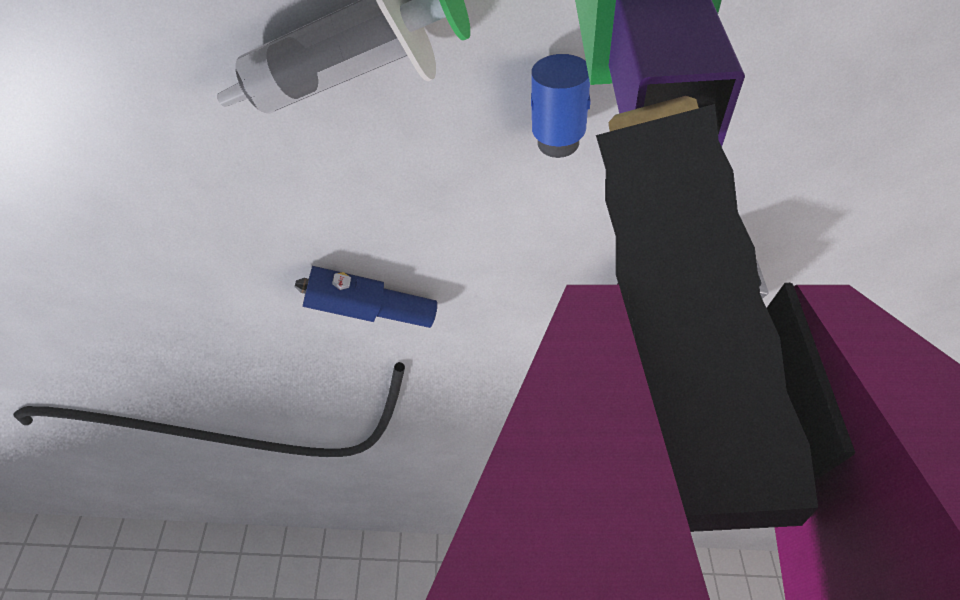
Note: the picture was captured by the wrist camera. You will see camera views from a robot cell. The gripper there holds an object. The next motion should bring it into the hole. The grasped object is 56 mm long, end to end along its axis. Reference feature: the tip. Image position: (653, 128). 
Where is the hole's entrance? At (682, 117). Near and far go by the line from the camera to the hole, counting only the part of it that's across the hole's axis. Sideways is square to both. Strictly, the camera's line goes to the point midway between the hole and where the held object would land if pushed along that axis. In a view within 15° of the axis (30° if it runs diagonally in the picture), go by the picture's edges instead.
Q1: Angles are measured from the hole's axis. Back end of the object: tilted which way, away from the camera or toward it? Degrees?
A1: Away from the camera, 7°
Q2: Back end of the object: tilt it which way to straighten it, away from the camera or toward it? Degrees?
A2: Toward the camera, 7°
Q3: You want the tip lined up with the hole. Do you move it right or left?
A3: Right
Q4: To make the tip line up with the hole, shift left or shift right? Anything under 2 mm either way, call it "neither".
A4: Right
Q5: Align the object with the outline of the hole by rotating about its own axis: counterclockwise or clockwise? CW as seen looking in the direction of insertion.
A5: Clockwise
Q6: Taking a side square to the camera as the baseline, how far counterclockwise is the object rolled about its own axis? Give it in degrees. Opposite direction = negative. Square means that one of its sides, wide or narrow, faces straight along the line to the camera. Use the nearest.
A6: -2
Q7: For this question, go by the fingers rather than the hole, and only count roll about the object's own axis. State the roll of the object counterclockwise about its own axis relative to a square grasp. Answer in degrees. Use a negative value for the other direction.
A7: 21
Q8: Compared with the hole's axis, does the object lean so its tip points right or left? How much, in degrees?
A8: Right, 3°
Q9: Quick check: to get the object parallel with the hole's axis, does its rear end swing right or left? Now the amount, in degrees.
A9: Right, 3°
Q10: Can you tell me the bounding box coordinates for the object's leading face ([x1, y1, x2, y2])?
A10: [614, 95, 689, 157]
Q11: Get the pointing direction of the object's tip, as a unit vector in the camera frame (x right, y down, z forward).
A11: [-0.01, -0.88, 0.47]
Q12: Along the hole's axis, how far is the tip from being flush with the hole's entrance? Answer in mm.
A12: 2.0 mm
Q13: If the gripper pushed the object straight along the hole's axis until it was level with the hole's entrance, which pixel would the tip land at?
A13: (651, 120)
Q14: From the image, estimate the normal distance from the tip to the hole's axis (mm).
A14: 4.8 mm
